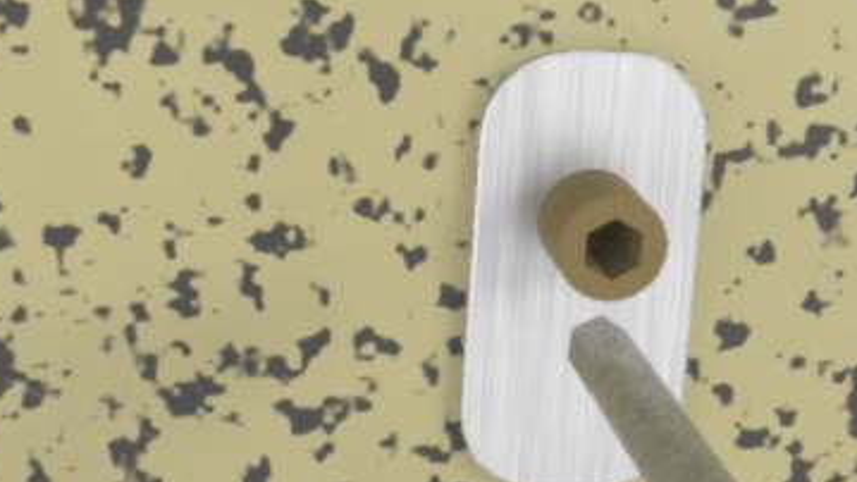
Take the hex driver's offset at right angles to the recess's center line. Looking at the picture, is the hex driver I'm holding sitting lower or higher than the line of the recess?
lower
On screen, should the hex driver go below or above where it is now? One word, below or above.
above
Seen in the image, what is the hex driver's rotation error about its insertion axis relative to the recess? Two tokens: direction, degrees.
clockwise 4
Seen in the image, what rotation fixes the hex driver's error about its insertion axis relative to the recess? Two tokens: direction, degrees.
anticlockwise 4
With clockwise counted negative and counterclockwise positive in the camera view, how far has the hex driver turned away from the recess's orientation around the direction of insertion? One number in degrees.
-4°
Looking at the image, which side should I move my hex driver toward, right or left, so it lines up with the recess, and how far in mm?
Right, 7.8 mm
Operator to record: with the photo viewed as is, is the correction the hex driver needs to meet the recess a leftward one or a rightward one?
Rightward
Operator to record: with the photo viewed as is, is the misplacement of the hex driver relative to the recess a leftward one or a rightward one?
Leftward
